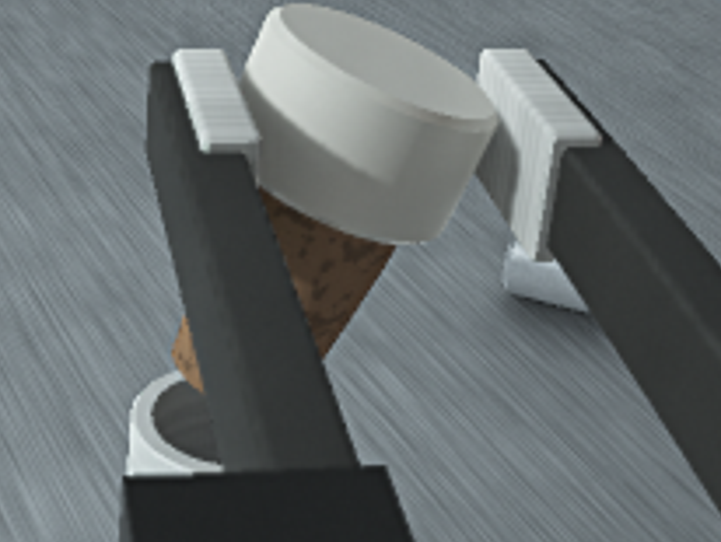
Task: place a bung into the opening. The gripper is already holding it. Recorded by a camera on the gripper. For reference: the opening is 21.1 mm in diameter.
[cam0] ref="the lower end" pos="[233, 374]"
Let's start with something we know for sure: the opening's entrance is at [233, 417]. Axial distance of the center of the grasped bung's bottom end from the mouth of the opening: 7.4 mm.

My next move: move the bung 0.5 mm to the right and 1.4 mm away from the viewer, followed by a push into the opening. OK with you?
No. Tilt the bung's top 20° to the left and 4° toward the viewer, pivoting on its lower end. Then make that move, and guide it straight in.

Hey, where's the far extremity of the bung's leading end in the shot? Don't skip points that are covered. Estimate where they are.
[234, 343]

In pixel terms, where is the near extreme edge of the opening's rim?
[229, 465]

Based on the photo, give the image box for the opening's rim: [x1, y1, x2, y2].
[151, 372, 315, 465]

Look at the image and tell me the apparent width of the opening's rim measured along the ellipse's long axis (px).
164 px

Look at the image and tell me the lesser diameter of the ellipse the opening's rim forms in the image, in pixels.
93 px

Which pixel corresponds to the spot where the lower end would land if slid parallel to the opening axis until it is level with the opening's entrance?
[229, 422]
